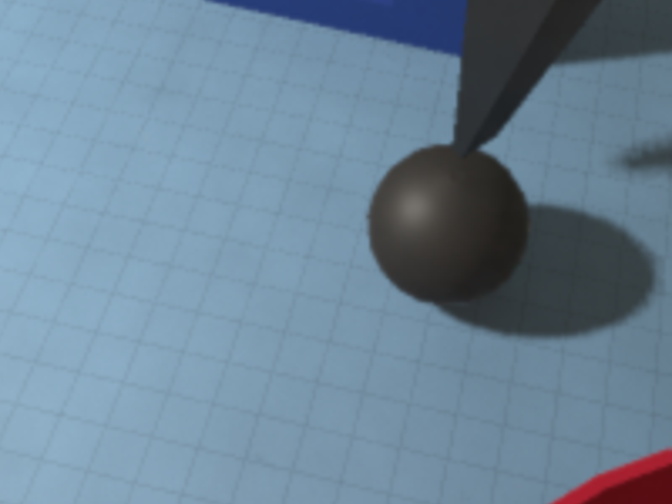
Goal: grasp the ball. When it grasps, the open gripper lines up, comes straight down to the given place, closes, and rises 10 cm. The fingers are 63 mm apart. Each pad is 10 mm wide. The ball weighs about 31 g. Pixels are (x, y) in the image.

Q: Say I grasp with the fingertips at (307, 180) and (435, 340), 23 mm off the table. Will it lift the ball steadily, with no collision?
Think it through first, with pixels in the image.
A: Way in: clear.
The fingers overlap it by 11 mm from their tips.
They only catch its edge, so the first finger pushes it aside.
Answer: No.
